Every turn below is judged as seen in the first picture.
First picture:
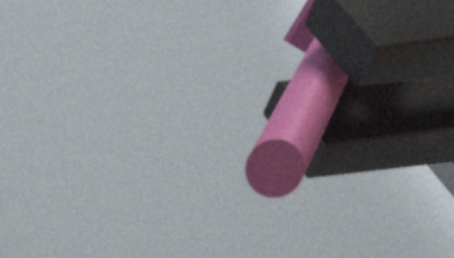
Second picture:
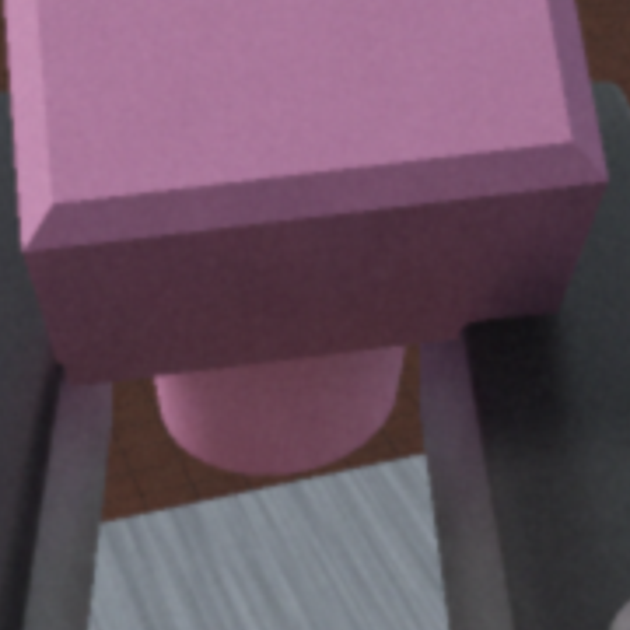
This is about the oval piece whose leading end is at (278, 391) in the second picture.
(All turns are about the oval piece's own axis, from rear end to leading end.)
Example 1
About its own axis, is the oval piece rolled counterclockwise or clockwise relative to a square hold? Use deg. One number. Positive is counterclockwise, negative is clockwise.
-6
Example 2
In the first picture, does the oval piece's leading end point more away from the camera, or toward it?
toward
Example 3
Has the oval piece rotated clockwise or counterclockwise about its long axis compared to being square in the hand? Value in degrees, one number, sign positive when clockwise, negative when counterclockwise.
6
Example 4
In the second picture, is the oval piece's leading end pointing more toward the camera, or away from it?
away
